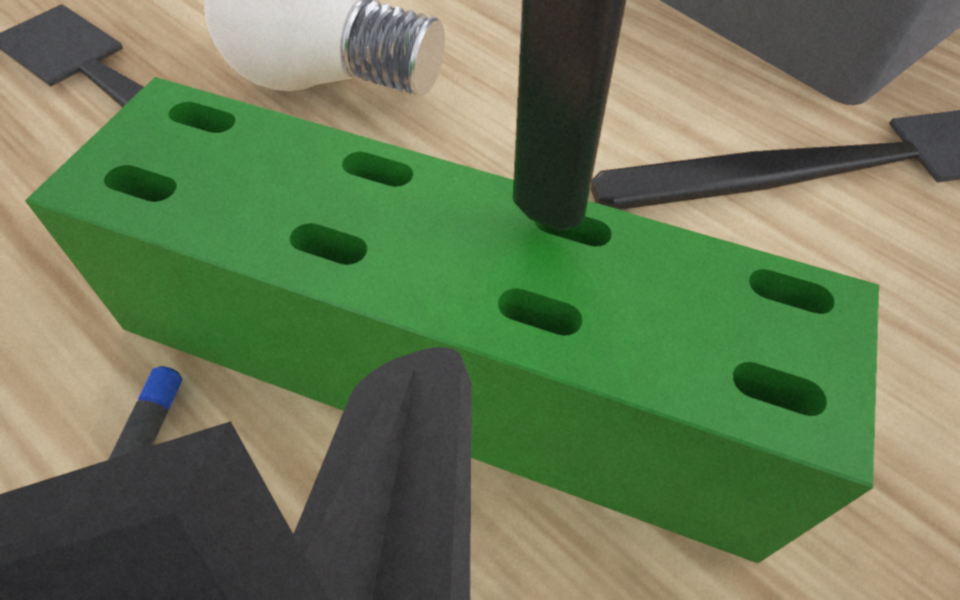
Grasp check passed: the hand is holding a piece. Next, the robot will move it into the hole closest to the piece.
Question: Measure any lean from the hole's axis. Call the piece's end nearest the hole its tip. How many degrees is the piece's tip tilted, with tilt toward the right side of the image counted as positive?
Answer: 2°

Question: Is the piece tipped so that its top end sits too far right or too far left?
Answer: left

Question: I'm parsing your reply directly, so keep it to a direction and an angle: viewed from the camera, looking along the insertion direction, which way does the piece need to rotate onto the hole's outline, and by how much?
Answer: counterclockwise 10°

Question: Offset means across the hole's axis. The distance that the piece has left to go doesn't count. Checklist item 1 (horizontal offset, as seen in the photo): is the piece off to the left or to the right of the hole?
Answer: Left

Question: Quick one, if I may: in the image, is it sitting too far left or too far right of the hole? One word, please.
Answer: left

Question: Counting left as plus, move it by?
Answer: -6 mm

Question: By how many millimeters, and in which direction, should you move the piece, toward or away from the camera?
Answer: 2 mm away from the camera

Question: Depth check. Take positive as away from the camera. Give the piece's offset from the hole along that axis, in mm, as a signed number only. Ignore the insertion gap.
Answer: -2

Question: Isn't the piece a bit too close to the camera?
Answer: Yes

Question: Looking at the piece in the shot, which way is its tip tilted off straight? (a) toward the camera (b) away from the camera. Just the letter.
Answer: b

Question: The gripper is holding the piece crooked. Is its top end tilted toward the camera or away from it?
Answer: toward

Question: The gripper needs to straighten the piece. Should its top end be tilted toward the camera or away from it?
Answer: away
